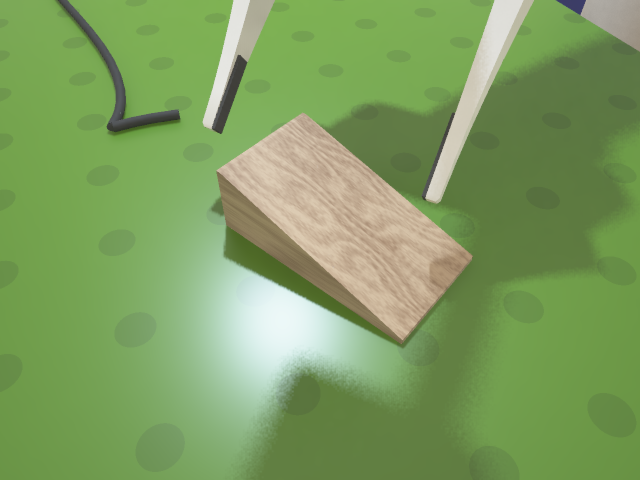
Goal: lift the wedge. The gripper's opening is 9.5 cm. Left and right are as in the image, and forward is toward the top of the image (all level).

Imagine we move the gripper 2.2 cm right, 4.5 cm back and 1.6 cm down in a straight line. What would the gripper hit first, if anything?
The wedge
